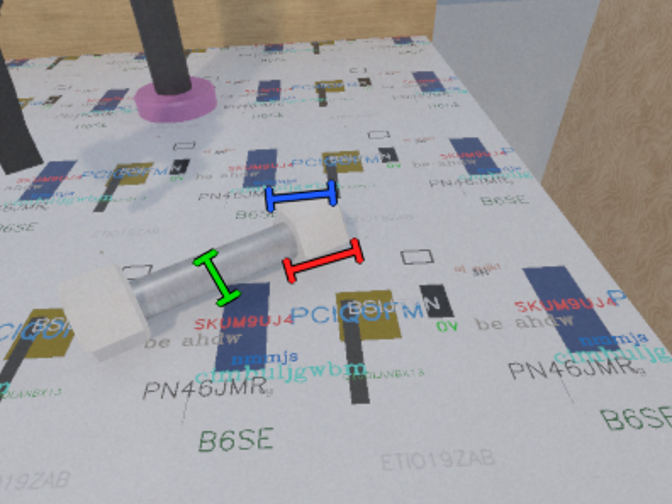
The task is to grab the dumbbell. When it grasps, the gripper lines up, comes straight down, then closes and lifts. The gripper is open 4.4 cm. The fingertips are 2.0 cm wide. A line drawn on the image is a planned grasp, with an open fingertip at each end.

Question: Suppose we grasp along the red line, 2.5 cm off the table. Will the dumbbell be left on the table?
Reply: Yes.
